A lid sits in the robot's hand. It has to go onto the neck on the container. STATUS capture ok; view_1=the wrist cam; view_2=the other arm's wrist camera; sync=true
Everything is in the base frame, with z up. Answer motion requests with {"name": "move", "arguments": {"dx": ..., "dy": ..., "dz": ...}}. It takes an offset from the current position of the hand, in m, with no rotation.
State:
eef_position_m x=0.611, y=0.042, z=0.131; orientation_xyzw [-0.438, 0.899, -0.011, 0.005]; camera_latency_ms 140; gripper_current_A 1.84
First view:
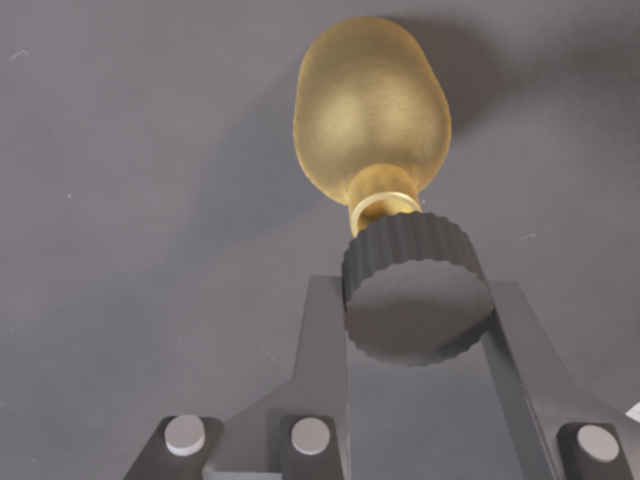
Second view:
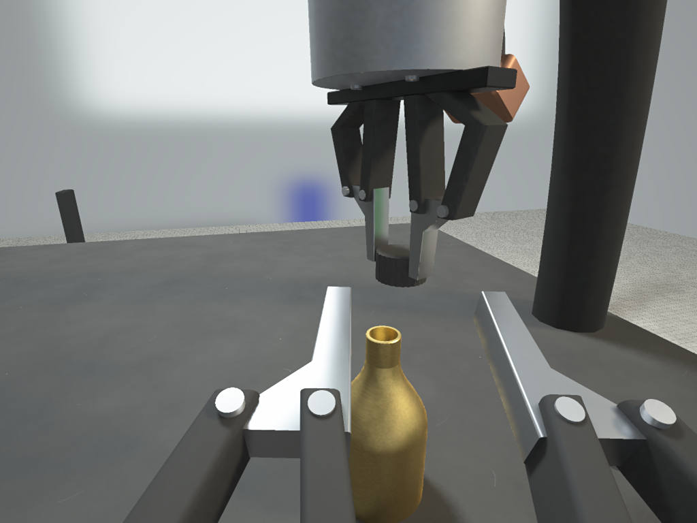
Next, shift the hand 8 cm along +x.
{"name": "move", "arguments": {"dx": 0.080, "dy": 0.000, "dz": 0.000}}
